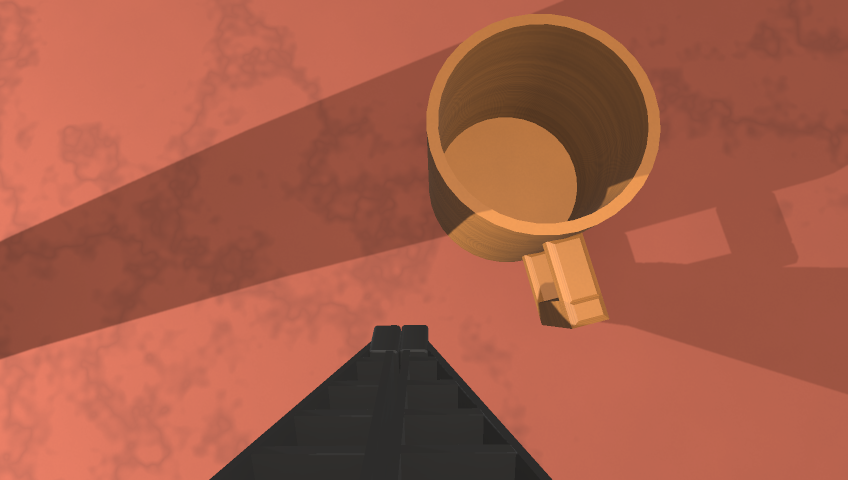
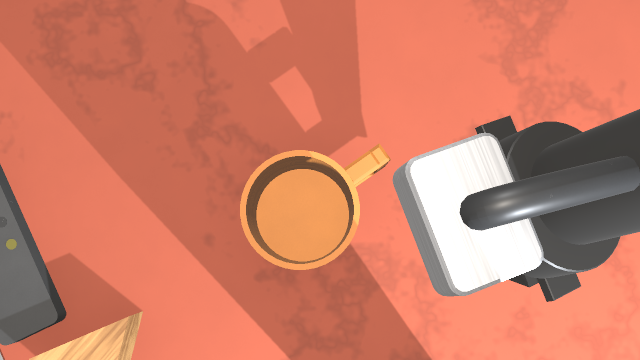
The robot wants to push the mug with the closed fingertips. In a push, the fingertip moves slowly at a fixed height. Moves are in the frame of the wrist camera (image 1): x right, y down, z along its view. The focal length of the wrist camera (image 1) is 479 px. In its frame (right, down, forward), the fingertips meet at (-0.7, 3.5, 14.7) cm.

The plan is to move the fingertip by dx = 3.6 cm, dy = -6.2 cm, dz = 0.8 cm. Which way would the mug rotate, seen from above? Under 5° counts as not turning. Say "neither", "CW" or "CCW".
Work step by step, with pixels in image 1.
The push goes from (402, 353) to (515, 158).
In image 1, it goes mostly up.
The center of mass is at (522, 179). Projected to the push's height, it's at (538, 154).
The push's line passes left of the center of mass.
Pushing up, left of the center of mass, turns it clockwise.
Answer: CW

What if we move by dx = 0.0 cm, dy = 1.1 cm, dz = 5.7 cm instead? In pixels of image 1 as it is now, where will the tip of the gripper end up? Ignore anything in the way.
(408, 348)

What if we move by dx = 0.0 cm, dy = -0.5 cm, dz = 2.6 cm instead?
(404, 322)

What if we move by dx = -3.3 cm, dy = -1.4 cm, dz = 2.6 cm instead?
(314, 298)

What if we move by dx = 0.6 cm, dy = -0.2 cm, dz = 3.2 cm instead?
(422, 327)

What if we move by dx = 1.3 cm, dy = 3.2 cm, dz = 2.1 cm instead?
(442, 428)

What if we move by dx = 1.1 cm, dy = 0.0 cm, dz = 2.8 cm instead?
(434, 335)

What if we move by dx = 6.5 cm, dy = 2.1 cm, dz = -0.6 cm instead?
(620, 430)

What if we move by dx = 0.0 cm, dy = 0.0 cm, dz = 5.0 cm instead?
(407, 325)
